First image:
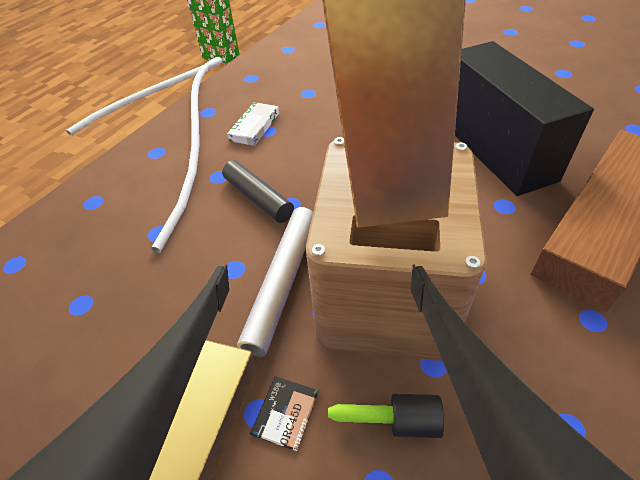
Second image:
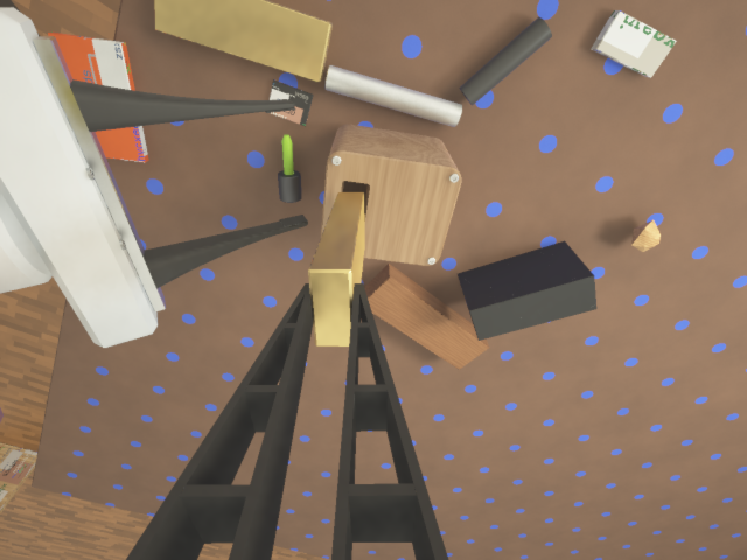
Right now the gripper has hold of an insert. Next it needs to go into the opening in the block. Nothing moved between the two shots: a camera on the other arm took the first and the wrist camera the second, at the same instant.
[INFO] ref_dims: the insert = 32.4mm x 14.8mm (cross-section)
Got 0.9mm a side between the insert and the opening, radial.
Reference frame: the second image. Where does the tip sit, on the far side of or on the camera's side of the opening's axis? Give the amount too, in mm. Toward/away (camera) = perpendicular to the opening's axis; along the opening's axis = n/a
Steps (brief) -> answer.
The second image: tip at [351, 219], opening at [353, 209]
The first image: tip at [399, 209], opening at [394, 232]
Let g be the gap along the axis, d the offset away from the second image's camera, and s the offset to the right in the second image
s ≈ 0.0 mm
In the second image it looks 5.9 mm out along the axis: 0.41 g + 0.91 d = 5.9
In the first image it looks 8.6 mm out along the axis: 0.68 g + 0.05 d + 0.74 s = 8.6
Solving: g = 12.6 mm, d = 0.8 mm
So: far side, 0.8 mm

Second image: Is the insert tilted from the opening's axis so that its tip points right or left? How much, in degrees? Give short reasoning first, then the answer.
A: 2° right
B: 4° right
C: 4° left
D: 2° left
Tip at [351, 219]
50 mm back along its center line: [344, 254]
If it were straight, that would be at [347, 265]
The difference has a component of 3.8 px left
At about 2.13 px/mm, that's 3.8 / 2.13 = 1.8 mm
Its back end leans asin(1.8 / 50) = 2° that way, so its tip points right
So: A

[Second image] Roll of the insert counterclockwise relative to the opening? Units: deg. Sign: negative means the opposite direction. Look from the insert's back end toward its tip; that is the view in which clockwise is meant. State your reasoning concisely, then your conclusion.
Across its tip, its midline runs from [340, 219] to [363, 219]
Matched to the opening, that would run from [340, 217] to [362, 221]
So it's rolled about 9° counterclockwise
So: 9

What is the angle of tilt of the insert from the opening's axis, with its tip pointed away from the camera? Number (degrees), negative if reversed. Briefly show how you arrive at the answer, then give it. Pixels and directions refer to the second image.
Tip at [351, 219]
50 mm back along its center line: [344, 254]
If it were straight, that would be at [347, 265]
The difference has a component of 9.7 px towards the camera
At about 1.82 px/mm, that's 9.7 / 1.82 = 5.3 mm
Its back end leans asin(5.3 / 50) = 6° that way, so its tip points away from the camera
So: 6
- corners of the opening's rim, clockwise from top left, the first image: [353, 214], [439, 219], [440, 252], [348, 245]
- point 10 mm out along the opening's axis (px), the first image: [396, 214]
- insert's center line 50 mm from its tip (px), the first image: [394, 87]
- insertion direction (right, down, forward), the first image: [0.05, 0.66, 0.75]
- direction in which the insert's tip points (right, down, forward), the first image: [0.16, 0.64, 0.75]
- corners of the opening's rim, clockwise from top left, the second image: [342, 180], [370, 184], [362, 236], [336, 232]
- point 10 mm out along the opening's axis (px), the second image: [352, 216]
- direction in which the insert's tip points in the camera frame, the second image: [0.02, -0.47, 0.88]
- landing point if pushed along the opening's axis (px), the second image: [352, 210]
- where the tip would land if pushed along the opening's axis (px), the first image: [396, 232]

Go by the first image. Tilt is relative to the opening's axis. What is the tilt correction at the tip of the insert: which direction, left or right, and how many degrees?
Left, 6°

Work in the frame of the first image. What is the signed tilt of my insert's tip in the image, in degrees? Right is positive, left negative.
6°
